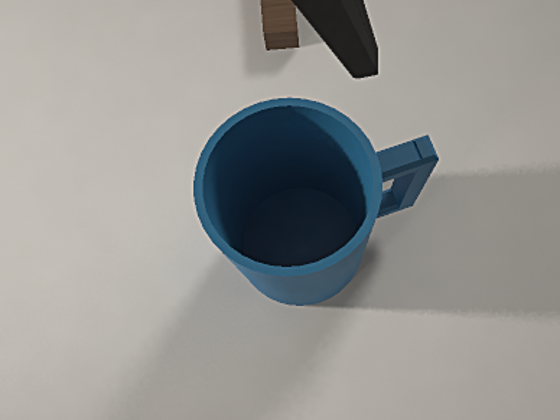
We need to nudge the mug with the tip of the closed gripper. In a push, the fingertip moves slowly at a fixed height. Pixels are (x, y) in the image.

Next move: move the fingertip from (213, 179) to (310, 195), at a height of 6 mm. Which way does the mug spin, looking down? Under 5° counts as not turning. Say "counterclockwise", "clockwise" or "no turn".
clockwise

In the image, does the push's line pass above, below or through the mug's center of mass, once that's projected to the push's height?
Above it

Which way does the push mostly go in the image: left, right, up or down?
right
